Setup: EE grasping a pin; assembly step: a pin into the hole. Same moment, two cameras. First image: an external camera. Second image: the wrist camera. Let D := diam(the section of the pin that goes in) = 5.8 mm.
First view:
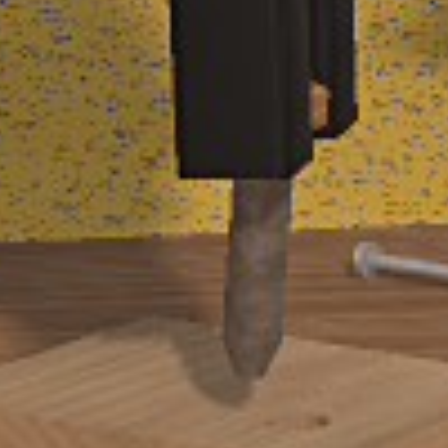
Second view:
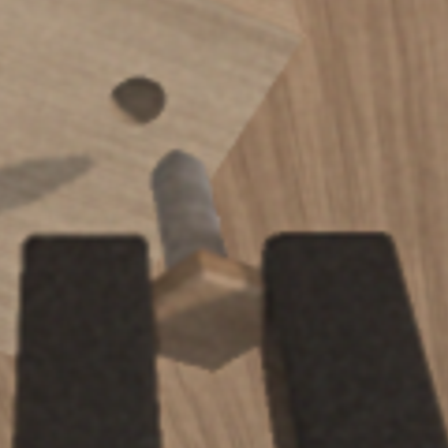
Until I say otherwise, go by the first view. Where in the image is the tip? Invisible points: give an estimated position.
(249, 374)
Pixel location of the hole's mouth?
(298, 422)
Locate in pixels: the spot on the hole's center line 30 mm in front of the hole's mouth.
(291, 121)
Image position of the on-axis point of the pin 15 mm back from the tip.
(259, 225)
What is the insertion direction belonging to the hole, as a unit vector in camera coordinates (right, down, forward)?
[0.05, 0.97, 0.24]
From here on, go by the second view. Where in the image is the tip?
(175, 161)
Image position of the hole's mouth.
(137, 101)
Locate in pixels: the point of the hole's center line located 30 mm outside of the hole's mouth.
(160, 282)
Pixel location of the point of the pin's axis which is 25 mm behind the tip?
(203, 298)
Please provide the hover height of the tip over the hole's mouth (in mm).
5.6 mm
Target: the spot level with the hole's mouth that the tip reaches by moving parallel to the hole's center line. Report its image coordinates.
(170, 131)
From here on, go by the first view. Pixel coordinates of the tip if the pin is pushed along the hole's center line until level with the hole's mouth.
(251, 430)
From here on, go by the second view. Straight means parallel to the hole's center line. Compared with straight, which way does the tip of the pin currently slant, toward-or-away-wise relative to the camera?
Away from the camera
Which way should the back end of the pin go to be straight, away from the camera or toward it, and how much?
Away from the camera, 5 degrees.
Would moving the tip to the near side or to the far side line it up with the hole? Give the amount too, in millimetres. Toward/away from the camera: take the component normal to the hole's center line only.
Near side, 4.5 mm
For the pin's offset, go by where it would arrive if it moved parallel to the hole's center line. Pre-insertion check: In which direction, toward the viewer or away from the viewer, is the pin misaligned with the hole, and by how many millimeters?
Away from the viewer, 4.5 mm
